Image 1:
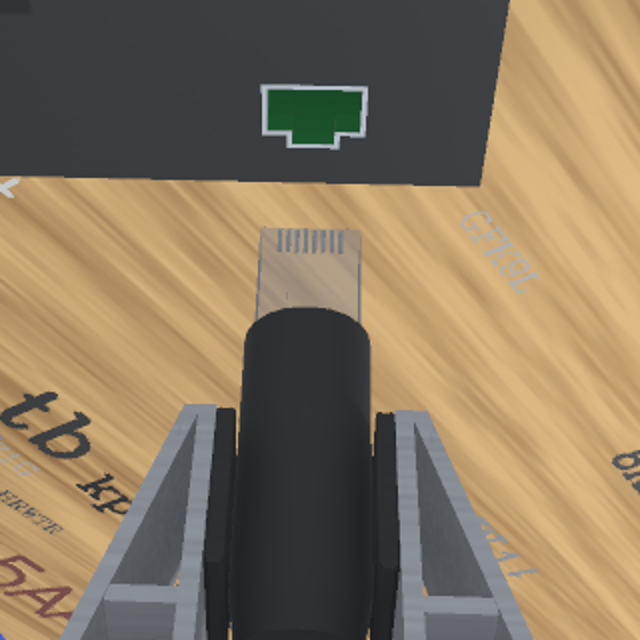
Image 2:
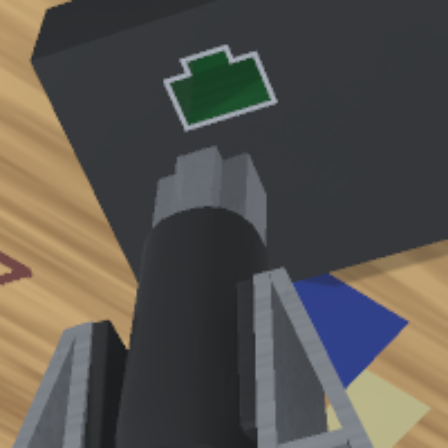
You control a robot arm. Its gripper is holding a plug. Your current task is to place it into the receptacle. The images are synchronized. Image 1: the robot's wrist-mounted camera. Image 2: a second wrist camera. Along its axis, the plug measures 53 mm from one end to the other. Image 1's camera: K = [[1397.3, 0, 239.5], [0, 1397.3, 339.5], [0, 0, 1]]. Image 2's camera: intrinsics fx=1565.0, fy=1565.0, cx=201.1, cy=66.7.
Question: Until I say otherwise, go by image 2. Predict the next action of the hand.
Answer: It's lined up and straight, so push it straight in.
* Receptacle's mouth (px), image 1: x=314, y=110
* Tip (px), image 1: x=310, y=246
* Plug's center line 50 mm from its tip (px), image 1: x=299, y=633
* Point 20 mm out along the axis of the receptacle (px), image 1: x=310, y=223
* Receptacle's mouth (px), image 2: x=220, y=91
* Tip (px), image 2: x=212, y=186
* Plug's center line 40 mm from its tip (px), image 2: x=194, y=403
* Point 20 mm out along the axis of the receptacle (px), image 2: x=213, y=169
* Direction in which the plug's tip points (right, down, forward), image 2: [0.05, -0.47, 0.88]
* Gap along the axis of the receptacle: 24 mm
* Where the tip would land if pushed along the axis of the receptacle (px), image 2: x=220, y=92
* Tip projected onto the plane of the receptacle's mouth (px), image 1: x=313, y=110
